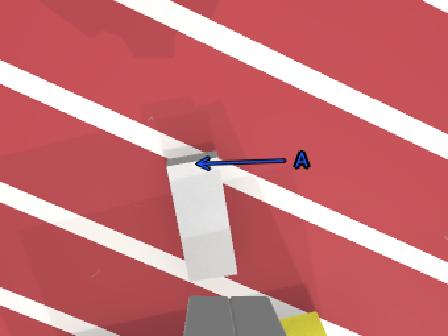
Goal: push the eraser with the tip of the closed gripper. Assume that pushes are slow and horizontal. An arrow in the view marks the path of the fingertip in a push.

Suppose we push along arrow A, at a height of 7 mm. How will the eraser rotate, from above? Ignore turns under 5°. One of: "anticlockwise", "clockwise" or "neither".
anticlockwise
